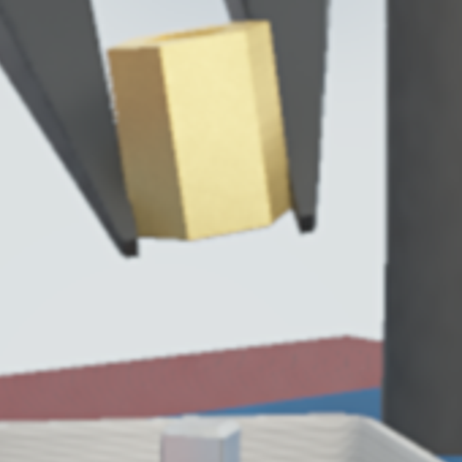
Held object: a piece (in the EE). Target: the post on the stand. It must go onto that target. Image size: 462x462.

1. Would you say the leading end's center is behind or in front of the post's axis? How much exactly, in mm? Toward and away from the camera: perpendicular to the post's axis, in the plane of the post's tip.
behind, 1 mm

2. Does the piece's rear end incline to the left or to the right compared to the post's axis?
left

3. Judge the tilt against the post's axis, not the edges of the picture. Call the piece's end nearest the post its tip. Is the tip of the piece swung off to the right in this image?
Yes.

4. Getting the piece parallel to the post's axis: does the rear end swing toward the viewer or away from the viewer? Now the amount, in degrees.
away, 5°

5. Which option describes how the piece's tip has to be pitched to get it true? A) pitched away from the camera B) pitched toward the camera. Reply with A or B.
B

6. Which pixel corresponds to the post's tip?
[201, 421]

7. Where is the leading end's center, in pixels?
[214, 224]

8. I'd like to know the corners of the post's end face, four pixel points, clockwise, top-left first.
[166, 424], [184, 414], [235, 418], [219, 428]

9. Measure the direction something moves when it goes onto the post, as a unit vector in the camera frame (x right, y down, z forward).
[-0.01, 0.98, 0.19]

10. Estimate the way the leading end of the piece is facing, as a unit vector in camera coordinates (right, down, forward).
[0.15, 0.95, 0.27]

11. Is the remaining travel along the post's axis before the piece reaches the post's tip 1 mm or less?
no

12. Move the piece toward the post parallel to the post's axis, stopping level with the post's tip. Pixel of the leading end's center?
[210, 420]

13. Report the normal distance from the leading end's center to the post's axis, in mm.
2 mm
